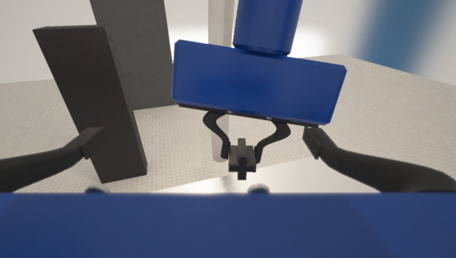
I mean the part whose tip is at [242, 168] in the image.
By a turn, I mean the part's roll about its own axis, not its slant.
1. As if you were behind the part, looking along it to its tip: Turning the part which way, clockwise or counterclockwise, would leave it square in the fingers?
counterclockwise
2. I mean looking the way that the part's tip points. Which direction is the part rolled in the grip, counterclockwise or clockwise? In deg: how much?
clockwise, 9 degrees
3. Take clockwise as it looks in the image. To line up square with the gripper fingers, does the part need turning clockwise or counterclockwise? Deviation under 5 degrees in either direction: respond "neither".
clockwise
